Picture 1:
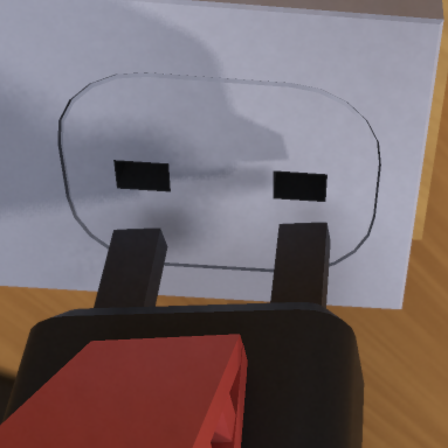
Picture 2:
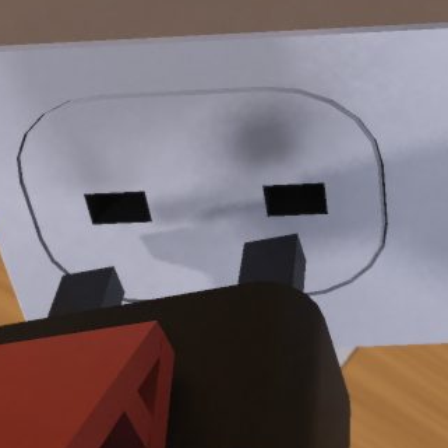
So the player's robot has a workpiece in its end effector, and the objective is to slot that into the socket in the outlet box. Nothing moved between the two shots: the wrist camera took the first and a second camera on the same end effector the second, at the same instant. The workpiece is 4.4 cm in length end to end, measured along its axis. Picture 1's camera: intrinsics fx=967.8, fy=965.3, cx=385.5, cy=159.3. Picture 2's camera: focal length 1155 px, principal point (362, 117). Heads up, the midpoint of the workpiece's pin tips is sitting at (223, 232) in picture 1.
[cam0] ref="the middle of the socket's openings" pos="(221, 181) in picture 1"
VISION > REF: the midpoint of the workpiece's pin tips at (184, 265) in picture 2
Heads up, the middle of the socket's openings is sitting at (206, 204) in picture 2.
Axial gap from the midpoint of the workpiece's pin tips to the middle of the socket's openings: 0.0102 m
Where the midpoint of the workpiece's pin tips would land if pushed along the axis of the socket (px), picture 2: (194, 204)
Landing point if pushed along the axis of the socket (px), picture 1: (232, 182)
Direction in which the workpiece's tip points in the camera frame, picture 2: [0.01, -0.51, 0.86]
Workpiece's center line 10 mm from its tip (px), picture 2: (171, 322)
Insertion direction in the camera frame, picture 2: [0.00, -0.63, 0.77]
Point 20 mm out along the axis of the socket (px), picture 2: (187, 330)

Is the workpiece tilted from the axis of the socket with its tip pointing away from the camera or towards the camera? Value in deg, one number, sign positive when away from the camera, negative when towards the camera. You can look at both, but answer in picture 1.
-8.3
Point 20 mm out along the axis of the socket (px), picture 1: (200, 285)

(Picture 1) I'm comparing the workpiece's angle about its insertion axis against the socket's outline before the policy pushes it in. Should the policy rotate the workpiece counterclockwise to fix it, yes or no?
No.

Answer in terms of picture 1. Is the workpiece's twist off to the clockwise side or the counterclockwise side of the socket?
counterclockwise
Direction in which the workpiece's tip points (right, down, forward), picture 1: [0.01, -0.74, 0.67]
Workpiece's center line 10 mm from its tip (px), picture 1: (212, 295)
